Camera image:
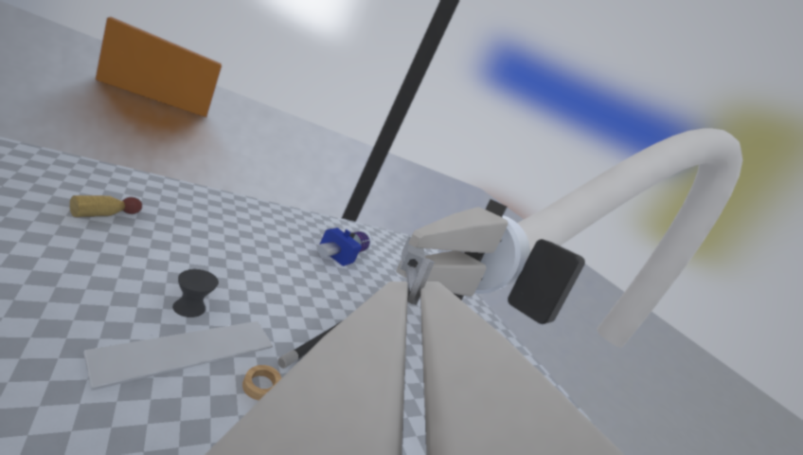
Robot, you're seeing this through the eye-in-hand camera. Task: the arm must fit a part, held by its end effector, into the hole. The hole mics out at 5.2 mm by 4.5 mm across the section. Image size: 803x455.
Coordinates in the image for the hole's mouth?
(412,263)
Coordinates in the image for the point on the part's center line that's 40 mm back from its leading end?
(413,295)
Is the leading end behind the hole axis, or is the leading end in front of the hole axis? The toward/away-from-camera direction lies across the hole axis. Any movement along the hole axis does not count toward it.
Behind
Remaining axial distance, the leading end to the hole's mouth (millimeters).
4 mm
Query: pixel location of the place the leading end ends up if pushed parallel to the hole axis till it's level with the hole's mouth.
(410,268)
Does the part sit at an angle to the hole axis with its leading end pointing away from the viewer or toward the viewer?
Away
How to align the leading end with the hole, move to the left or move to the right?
Right
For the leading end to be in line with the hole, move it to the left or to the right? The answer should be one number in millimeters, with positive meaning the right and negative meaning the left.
1
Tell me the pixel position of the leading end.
(410,270)
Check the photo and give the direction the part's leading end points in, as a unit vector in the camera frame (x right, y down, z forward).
[-0.02, -0.09, 1.00]
